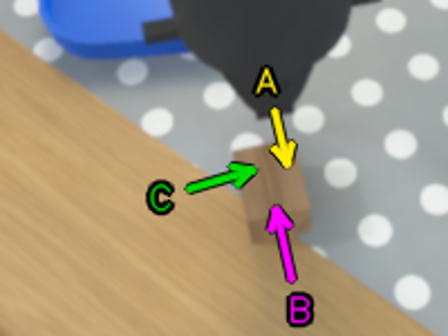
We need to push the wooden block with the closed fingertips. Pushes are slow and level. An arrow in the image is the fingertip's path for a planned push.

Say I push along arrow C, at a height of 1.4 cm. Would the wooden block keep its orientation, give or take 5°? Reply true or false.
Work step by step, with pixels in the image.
The push goes from [189, 188] to [252, 170].
In the image, it goes mostly right.
The center of mass is at [272, 191].
The push's line passes above the center of mass.
Pushing right, above the center of mass, turns it clockwise.
Answer: false
